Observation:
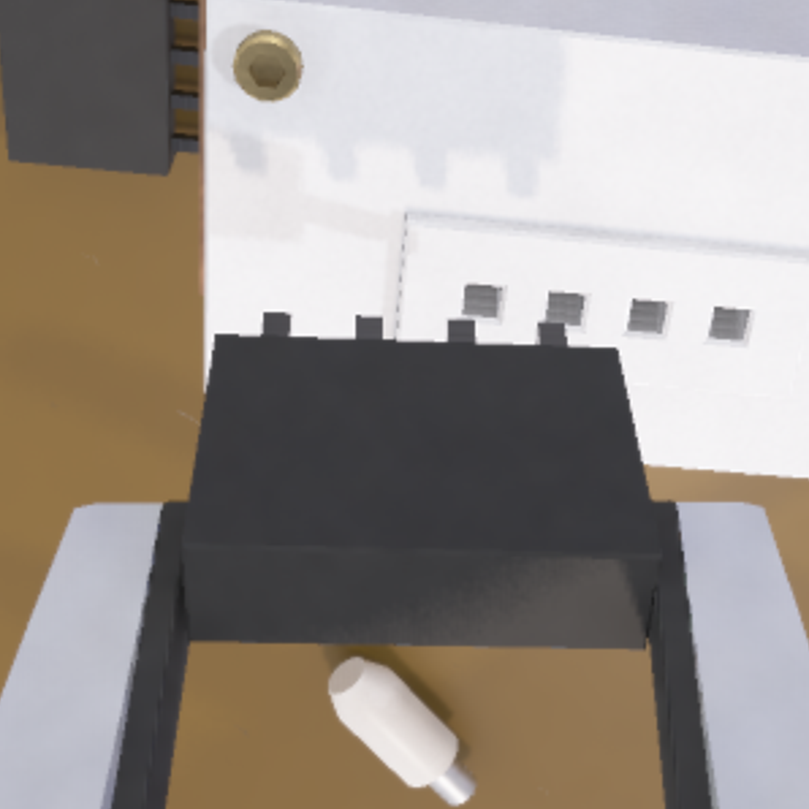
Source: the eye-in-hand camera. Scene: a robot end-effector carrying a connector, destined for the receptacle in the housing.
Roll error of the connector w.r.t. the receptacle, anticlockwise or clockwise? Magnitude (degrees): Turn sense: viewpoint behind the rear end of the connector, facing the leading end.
Anticlockwise, 2°
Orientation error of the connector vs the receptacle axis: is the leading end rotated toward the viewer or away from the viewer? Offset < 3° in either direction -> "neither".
neither
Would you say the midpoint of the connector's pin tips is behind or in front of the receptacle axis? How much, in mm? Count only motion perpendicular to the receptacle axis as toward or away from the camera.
In front, 6 mm
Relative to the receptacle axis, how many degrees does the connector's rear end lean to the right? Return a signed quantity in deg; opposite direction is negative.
+2
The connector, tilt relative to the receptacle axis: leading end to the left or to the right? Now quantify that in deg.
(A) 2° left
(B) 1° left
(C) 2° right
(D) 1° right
A
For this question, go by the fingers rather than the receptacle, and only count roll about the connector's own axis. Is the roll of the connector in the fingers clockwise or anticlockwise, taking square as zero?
Clockwise
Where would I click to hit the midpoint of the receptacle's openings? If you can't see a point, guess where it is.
(606, 315)
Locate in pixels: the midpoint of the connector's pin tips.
(414, 329)
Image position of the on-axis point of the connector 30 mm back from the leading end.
(420, 541)
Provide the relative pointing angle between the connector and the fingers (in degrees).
11°
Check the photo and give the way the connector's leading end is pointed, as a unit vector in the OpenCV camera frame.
[-0.06, -0.61, 0.79]
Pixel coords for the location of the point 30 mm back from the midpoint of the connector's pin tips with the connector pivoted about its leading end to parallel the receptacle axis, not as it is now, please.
(404, 541)
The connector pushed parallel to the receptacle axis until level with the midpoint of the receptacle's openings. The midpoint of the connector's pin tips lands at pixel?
(417, 270)
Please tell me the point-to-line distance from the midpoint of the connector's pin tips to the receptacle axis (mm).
19 mm
